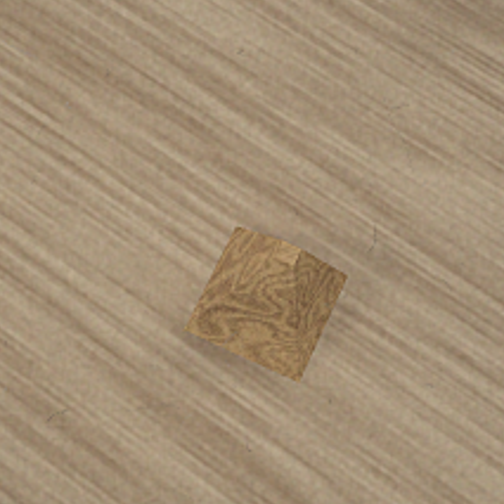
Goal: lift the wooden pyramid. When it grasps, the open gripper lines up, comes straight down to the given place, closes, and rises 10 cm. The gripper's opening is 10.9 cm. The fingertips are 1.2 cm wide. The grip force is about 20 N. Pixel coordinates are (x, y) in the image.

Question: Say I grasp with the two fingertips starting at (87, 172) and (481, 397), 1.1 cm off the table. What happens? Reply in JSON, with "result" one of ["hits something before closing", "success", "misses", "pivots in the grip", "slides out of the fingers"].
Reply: {"result": "success"}
